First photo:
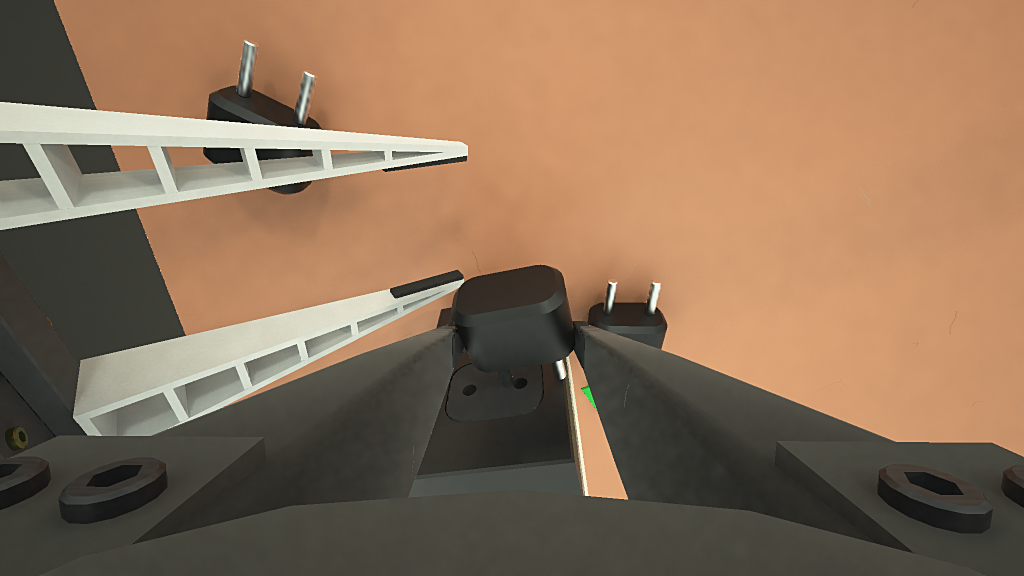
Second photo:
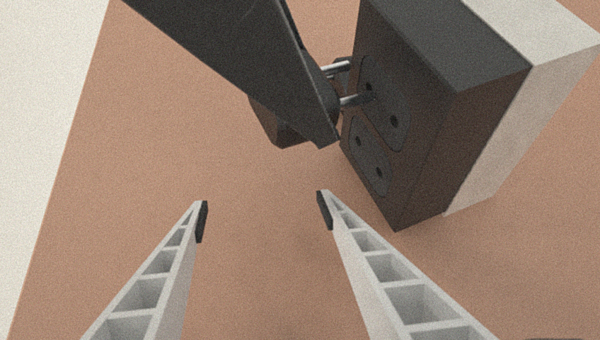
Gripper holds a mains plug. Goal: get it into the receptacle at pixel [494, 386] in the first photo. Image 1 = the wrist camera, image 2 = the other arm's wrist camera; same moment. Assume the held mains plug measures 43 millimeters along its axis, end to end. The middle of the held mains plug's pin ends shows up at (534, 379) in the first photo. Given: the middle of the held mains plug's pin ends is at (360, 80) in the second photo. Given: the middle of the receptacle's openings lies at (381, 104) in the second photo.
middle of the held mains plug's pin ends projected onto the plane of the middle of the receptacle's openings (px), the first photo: (534, 381)
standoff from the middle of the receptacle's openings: 1.1 mm
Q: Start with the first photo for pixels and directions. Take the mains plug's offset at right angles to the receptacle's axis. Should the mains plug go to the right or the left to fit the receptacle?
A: It should go to the left.
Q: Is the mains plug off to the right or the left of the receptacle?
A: It's off to the right.
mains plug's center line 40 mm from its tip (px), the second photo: (268, 104)
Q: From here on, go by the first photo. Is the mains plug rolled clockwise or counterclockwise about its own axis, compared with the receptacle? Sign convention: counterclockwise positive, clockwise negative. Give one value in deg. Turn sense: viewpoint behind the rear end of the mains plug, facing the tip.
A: 0.0
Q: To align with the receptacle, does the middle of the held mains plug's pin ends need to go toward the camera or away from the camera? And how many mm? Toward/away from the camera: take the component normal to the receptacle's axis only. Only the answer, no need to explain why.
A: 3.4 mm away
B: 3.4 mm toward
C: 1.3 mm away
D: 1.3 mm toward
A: A
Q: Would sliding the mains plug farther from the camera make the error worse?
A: No
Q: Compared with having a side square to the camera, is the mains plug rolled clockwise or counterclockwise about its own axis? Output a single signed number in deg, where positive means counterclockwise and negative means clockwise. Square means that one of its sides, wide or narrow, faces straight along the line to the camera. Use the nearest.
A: -11.6
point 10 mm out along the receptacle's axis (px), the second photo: (358, 112)
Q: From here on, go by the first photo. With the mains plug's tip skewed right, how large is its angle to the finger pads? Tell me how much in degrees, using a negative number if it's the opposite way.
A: 12.9
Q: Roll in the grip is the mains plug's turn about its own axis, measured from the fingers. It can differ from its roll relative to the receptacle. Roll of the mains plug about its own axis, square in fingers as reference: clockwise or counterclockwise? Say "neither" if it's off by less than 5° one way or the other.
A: neither
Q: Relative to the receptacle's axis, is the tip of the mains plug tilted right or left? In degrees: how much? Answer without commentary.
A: right, 2.4°
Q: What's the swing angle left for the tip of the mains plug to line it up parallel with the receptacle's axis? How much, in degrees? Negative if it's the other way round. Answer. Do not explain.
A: 2.4
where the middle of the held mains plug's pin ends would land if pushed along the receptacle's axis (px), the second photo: (362, 79)
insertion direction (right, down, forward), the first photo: [0.21, 0.81, 0.55]
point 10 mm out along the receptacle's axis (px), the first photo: (488, 367)
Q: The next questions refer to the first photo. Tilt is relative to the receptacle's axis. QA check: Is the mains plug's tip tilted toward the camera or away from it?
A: The tip is tilted 4.7° away from the camera.
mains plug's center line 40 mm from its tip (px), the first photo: (507, 296)
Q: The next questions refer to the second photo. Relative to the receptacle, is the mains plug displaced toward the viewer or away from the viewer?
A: Away from the viewer
